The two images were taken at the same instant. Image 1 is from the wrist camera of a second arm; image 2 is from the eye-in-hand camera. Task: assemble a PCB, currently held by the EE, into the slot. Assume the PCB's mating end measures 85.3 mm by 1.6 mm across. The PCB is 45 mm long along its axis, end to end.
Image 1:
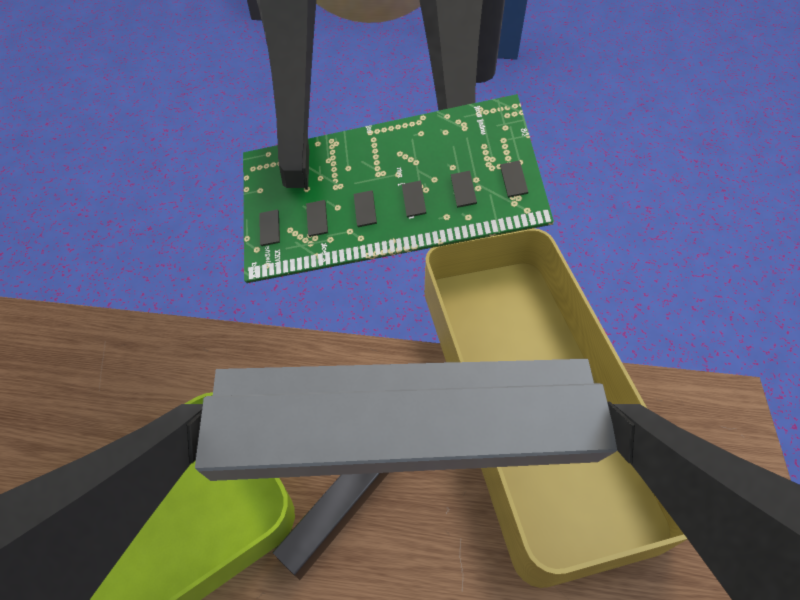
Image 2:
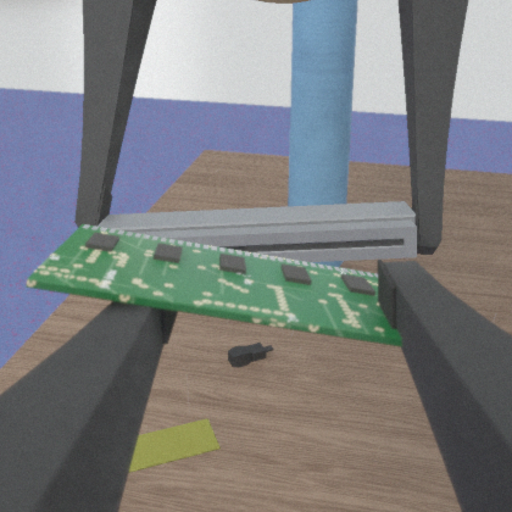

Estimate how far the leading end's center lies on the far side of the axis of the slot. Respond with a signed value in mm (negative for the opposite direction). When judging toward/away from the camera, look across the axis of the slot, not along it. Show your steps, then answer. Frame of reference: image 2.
Image 2: leading end at (260, 257), slot at (255, 249)
Image 1: leading end at (395, 253), slot at (407, 370)
Let g be the gap along the axis, d the offset away from image 2's camera, and s the offset to the right in image 2
s ≈ 1.2 mm
In image 2 it looks 1.8 mm out along the axis: 0.31 g + 0.95 d - 0.01 s = 1.8
In image 1 it looks 31.4 mm out along the axis: 0.93 g - 0.36 d = 31.4
Solving: g = 30.6 mm, d = -8.1 mm
Answer: -8.1
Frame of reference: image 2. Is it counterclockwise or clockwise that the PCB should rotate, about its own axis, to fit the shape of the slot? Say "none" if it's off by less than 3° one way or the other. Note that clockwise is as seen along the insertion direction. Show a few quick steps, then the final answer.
Across its leading end, its midline runs from (90, 228) to (421, 284)
Matched to the slot, that would run from (88, 268) to (425, 245)
So it's rolled about 14° clockwise
Answer: counterclockwise
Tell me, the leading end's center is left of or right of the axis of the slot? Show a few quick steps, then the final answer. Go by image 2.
Leading end at (260, 257), slot at (255, 249)
Gap along the axis ≈ 30.5 mm
Pushed straight in, it lands at (261, 222)
Its miss has a component of 4.0 px right
Scale that way ≈ 3.47 px/mm
Offset = 4.0 / 3.47 = 1.2 mm
Answer: right
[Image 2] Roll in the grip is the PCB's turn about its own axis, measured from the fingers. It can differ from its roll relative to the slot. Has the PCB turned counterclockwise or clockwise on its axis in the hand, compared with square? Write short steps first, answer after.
Across its leading end, its midline runs from (90, 228) to (421, 284)
Square in the fingers, that would run from (88, 268) to (425, 246)
So it's rolled about 13° clockwise
Answer: clockwise
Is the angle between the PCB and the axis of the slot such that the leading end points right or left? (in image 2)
left
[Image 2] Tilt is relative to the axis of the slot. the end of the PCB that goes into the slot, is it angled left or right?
left
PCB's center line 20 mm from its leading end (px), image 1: (387, 192)
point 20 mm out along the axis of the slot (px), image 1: (402, 302)
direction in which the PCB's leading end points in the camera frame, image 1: [0.13, 0.90, -0.41]
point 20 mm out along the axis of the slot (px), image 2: (254, 273)
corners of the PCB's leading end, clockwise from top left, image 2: (91, 225), (422, 281), (420, 287), (90, 231)
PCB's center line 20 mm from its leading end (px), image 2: (266, 281)
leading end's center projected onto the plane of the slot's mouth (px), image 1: (401, 358)
